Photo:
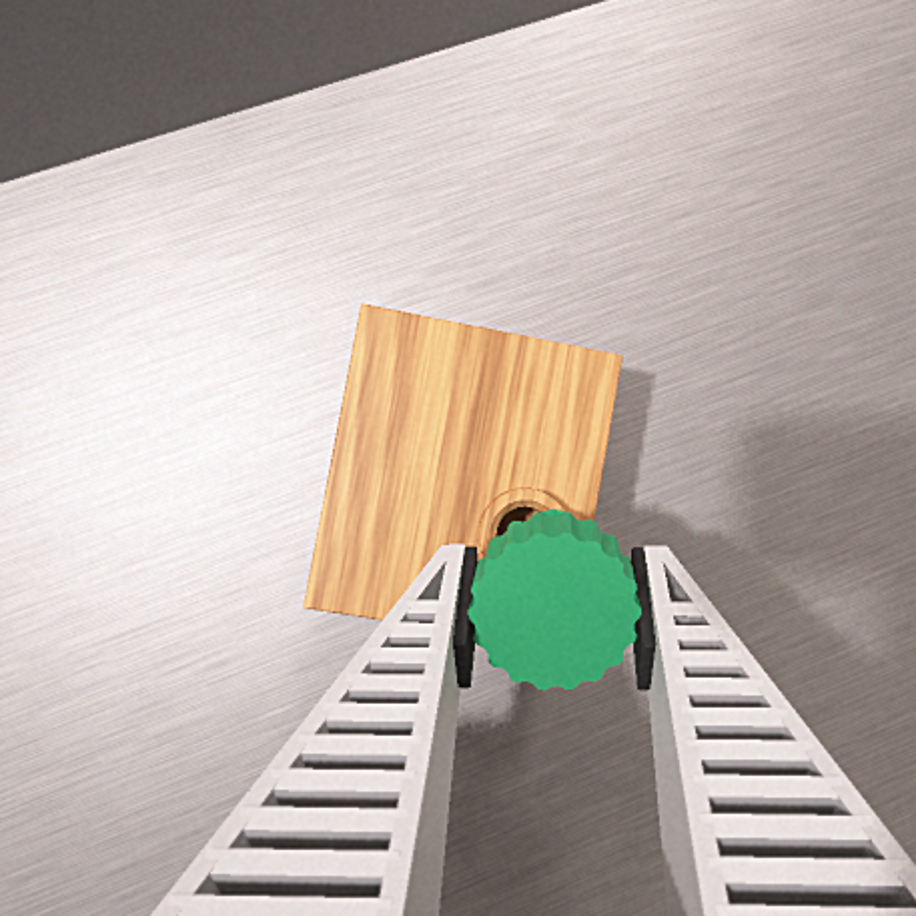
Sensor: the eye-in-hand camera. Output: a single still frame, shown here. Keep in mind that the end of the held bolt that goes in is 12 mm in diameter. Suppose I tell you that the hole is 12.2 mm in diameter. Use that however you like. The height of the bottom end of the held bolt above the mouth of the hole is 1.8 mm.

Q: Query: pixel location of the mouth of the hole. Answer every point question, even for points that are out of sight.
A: [525, 535]
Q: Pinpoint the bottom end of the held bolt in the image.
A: [554, 534]
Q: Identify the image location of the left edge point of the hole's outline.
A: [496, 535]
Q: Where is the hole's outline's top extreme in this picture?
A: [525, 506]
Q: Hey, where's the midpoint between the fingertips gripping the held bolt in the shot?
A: [554, 569]
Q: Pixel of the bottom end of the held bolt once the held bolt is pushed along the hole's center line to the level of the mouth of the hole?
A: [553, 533]
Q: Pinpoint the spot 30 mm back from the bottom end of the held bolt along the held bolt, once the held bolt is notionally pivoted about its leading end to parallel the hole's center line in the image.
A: [578, 550]
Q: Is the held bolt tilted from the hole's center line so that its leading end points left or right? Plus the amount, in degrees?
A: right, 8°
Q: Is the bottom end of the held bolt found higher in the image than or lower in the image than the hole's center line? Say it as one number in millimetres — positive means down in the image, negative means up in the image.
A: -0.3
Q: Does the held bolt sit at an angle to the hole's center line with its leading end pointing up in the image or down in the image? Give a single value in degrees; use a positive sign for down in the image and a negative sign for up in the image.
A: -15
